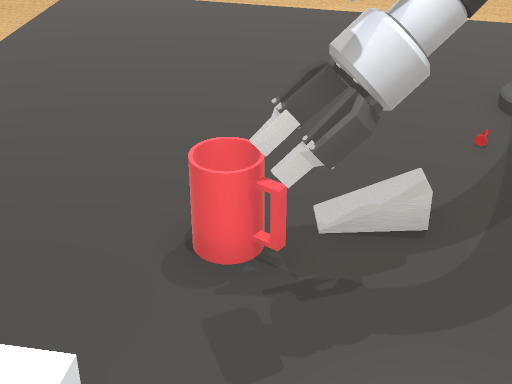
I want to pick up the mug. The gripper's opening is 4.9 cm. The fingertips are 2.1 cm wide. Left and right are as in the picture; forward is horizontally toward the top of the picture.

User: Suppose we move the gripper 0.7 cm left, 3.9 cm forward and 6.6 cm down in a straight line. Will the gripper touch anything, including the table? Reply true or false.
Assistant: true
